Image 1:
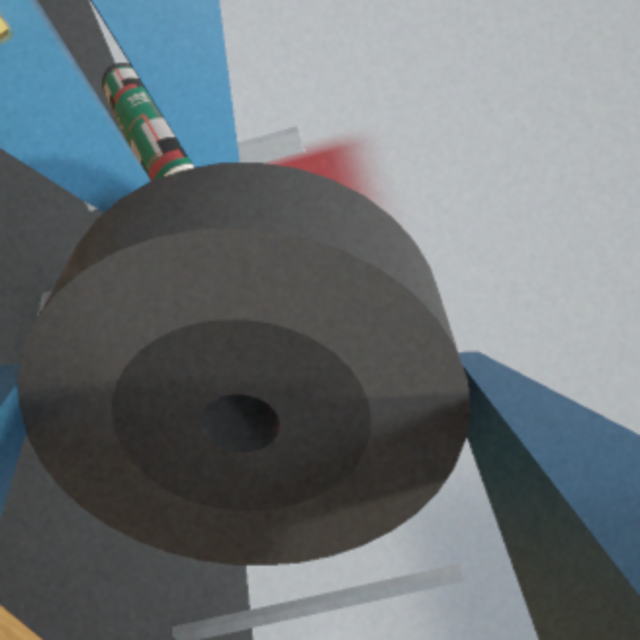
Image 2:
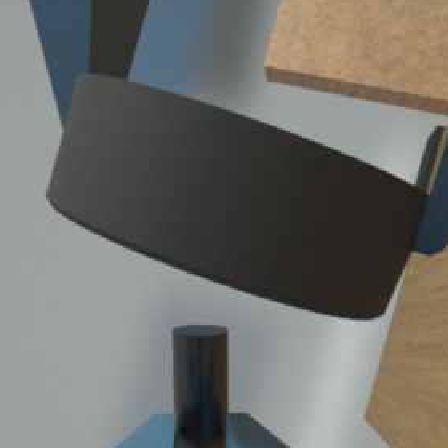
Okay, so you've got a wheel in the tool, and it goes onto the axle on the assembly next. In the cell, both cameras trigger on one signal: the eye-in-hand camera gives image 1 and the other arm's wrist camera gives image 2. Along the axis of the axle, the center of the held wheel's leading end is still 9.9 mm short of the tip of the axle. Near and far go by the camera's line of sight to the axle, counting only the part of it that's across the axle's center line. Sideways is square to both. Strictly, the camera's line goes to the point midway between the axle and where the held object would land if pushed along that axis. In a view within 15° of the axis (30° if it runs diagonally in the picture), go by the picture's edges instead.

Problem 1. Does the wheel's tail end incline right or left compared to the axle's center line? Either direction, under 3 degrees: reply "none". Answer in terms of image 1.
left
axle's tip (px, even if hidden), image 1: (241, 287)
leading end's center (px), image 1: (248, 333)
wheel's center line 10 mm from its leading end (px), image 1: (243, 392)
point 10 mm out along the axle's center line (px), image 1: (264, 326)
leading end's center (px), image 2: (214, 254)
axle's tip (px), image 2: (200, 329)
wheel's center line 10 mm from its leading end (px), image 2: (241, 178)
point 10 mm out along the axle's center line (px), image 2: (199, 253)
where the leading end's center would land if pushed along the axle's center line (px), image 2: (214, 330)
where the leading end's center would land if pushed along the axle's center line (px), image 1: (228, 294)
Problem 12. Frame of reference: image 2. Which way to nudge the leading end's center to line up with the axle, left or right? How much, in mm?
left, 1.9 mm
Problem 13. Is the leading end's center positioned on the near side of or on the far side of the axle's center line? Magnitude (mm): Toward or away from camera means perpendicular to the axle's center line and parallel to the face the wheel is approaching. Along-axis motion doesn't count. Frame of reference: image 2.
near side, 0.2 mm
